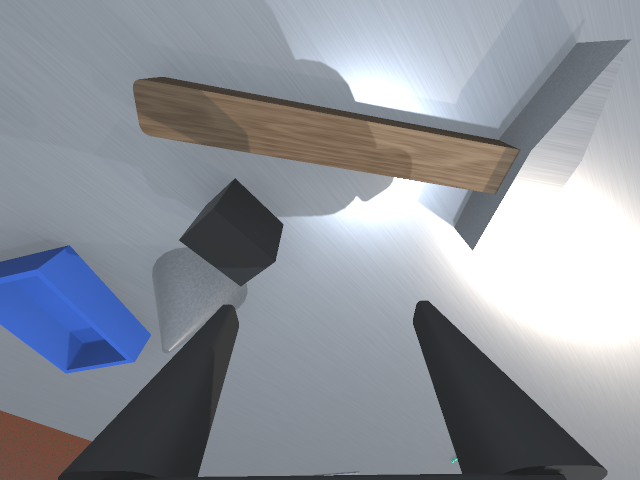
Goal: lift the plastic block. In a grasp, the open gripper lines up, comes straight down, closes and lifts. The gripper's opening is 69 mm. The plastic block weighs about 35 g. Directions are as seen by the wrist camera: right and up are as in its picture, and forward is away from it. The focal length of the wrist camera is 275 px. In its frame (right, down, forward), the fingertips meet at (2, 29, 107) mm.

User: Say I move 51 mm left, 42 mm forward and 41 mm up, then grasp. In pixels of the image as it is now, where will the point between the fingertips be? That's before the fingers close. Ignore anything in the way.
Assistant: (229, 217)

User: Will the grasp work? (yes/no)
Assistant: yes

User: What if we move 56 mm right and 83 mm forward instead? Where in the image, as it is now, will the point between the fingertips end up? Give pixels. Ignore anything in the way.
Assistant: (404, 281)

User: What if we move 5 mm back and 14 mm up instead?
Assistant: (325, 280)

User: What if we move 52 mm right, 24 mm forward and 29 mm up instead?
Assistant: (433, 239)
